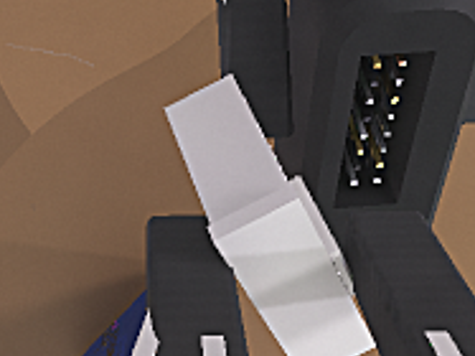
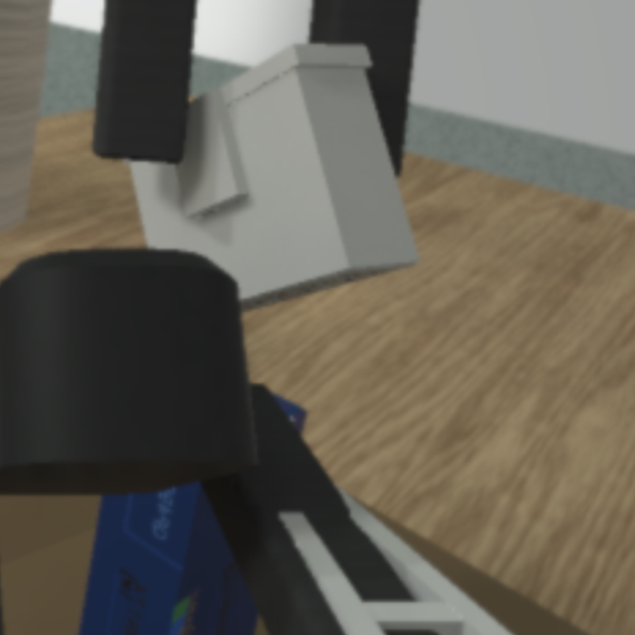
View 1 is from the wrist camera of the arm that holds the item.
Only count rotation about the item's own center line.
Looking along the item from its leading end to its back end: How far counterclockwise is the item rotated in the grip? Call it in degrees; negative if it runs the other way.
-23

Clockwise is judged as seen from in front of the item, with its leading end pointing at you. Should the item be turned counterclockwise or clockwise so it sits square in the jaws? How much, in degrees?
counterclockwise, 23 degrees
